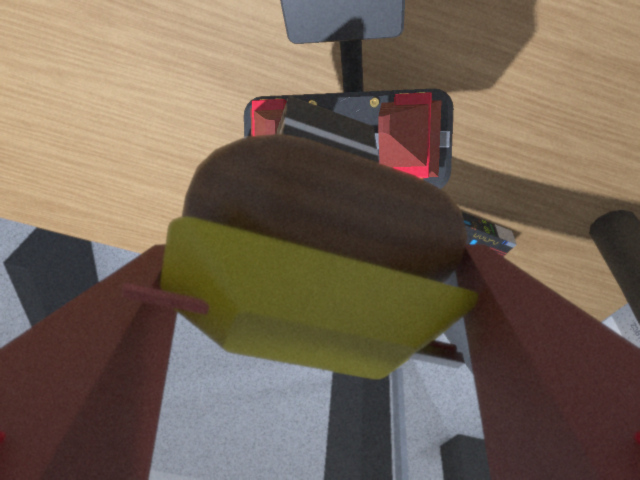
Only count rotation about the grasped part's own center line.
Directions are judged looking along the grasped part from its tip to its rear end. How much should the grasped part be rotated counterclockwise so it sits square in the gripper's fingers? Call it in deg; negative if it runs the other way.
-21
